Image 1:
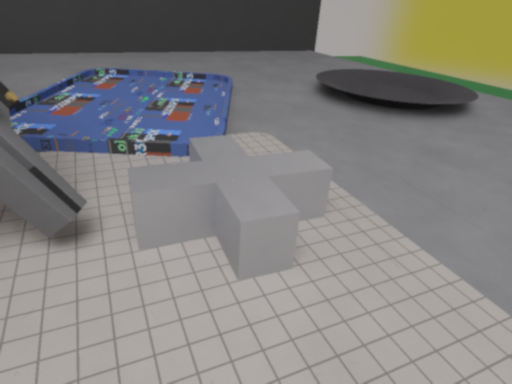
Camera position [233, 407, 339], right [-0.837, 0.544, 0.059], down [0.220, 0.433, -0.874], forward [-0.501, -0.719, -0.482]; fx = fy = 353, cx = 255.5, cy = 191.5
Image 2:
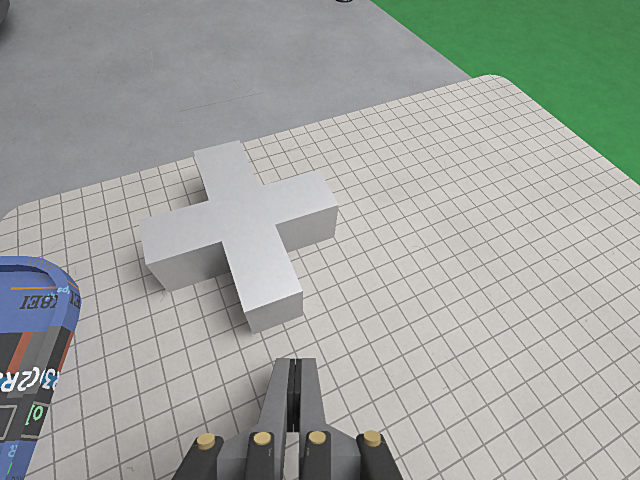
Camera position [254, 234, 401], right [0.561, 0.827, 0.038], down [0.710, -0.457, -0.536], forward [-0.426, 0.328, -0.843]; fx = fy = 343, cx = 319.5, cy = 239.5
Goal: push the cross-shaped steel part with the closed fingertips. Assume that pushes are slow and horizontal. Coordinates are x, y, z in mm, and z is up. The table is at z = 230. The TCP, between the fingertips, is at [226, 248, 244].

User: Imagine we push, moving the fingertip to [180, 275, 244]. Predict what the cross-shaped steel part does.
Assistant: It slides, and turns counterclockwise by about 15° (seen from above).

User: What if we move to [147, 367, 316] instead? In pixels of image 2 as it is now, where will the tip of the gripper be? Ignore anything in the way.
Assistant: [418, 44]

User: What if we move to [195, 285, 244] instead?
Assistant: [325, 278]
